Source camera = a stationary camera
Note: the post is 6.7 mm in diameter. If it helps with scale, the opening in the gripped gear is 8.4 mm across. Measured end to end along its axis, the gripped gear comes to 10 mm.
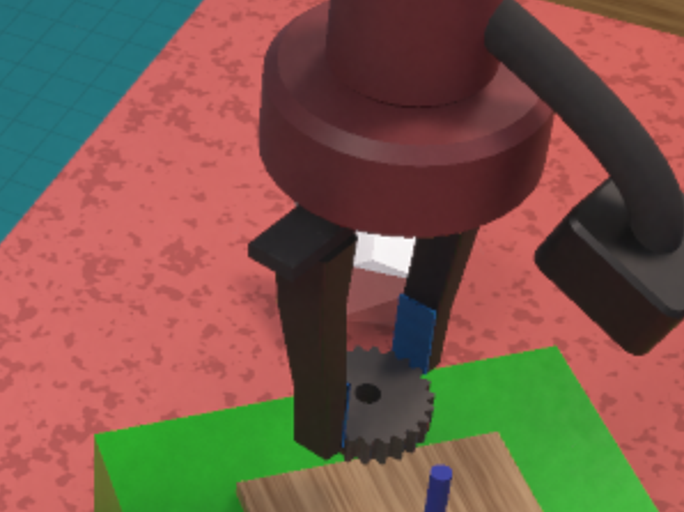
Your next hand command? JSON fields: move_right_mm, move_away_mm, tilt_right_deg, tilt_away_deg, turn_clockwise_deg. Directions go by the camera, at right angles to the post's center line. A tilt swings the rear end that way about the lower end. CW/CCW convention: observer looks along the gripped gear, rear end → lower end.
{"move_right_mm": 25.9, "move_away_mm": -17.4, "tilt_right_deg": -2, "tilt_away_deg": 3, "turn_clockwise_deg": 0}

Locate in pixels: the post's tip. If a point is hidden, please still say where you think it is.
[441, 472]

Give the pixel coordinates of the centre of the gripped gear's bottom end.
[363, 415]

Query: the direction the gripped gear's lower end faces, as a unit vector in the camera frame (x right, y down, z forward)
[0.04, 0.67, 0.74]

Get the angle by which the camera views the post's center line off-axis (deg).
43°

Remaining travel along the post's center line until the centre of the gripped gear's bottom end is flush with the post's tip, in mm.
2.4 mm

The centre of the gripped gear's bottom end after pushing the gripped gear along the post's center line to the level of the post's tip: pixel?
[363, 420]

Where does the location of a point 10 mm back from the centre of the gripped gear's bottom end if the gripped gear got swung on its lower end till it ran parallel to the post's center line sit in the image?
[366, 392]
